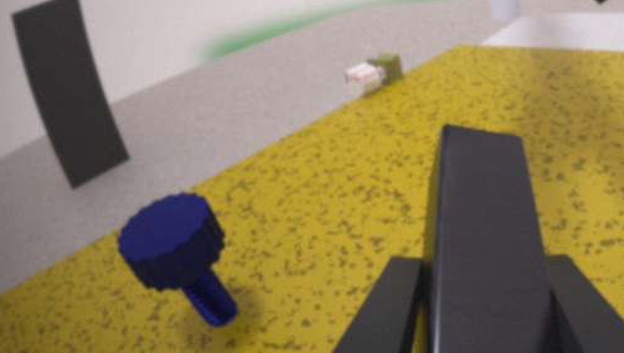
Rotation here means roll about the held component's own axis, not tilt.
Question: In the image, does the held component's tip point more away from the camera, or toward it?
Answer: Away
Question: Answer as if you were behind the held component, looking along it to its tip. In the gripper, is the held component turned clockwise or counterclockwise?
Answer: Clockwise
